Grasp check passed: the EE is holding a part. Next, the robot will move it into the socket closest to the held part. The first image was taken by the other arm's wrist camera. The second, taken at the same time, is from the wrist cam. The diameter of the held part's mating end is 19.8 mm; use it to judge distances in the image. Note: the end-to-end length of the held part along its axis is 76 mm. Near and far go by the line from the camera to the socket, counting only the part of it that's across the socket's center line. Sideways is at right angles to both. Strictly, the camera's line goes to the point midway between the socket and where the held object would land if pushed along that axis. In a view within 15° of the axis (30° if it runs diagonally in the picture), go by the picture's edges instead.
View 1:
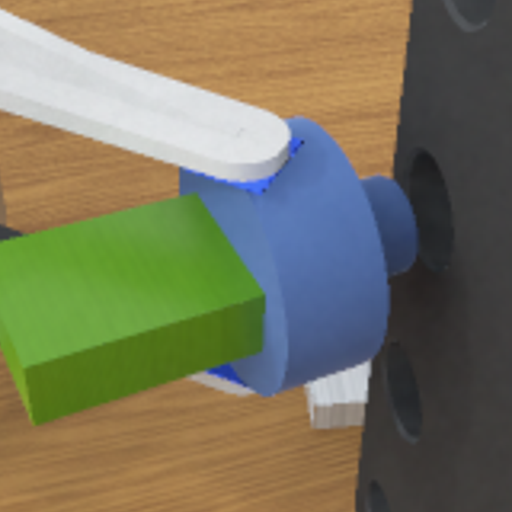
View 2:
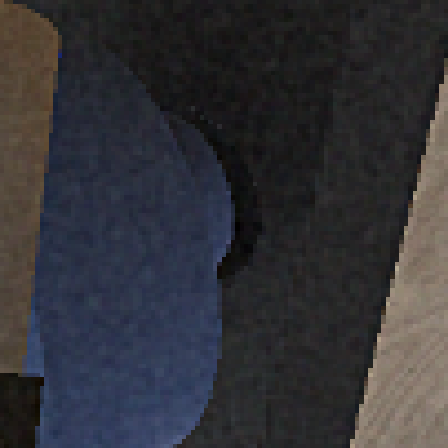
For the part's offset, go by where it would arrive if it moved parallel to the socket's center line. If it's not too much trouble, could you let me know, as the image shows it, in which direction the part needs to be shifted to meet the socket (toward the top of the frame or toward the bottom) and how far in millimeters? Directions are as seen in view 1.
Toward the top of the frame, 1.2 mm
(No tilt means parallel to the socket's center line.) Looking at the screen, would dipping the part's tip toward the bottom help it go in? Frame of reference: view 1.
Yes
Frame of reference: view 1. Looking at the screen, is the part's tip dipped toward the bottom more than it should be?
No
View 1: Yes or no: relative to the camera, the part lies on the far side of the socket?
Yes
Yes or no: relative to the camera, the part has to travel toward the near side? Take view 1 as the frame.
Yes
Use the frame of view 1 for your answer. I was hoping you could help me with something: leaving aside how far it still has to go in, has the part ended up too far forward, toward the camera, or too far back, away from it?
back
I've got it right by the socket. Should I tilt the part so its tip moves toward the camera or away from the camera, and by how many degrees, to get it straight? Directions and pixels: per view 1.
Tip toward the camera, 7.6°
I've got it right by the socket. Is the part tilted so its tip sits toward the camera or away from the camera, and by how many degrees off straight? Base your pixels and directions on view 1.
Tip away from the camera, 7.6°
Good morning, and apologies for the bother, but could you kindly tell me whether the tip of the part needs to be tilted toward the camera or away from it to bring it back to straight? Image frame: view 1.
Toward
